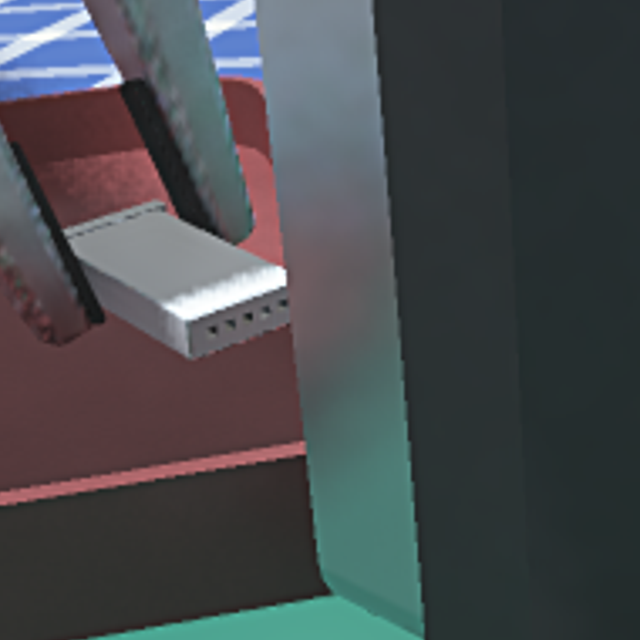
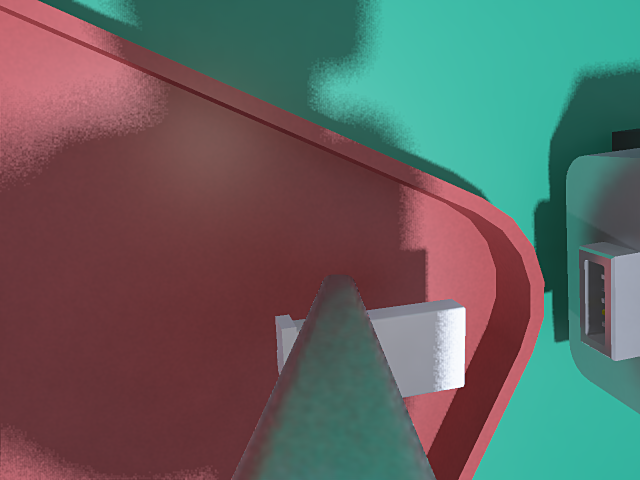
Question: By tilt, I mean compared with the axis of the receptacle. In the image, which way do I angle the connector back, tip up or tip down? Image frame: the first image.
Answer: Tip up
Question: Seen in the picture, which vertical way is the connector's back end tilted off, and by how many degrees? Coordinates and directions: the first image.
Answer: Up, 6°
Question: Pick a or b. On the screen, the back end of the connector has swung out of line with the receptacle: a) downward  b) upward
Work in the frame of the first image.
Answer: b
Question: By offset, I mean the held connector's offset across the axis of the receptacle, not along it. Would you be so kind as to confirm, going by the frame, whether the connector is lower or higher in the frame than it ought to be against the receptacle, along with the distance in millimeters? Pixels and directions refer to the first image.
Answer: Lower, 1 mm
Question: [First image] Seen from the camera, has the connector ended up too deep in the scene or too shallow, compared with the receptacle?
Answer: Too shallow
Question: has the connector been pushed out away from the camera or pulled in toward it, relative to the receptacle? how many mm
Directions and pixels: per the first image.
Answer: pulled in toward the camera, 2 mm
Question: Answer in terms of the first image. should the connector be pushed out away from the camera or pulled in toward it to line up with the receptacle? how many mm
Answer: pushed out away from the camera, 2 mm
